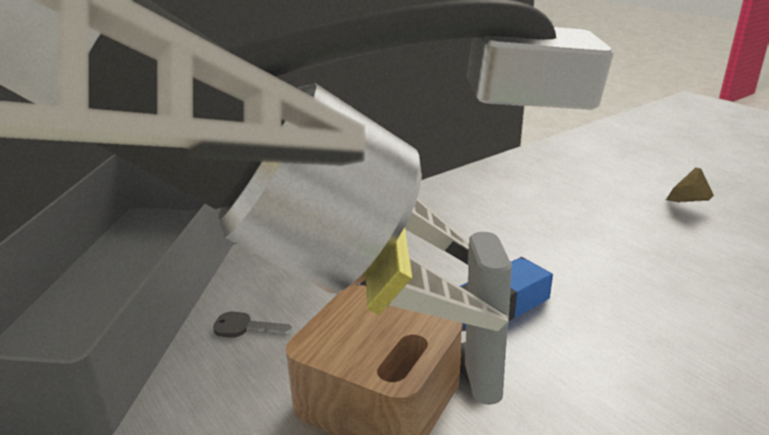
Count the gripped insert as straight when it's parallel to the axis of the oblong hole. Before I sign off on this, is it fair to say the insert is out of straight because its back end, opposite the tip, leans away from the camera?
Yes

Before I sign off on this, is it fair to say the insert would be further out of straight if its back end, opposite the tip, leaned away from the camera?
Yes

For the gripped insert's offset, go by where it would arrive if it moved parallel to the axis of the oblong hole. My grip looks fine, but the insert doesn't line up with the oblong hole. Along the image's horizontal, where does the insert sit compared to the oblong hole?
To the right of it.

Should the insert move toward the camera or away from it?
away

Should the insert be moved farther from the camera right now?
Yes

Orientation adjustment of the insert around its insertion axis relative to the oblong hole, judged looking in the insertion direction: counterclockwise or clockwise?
clockwise
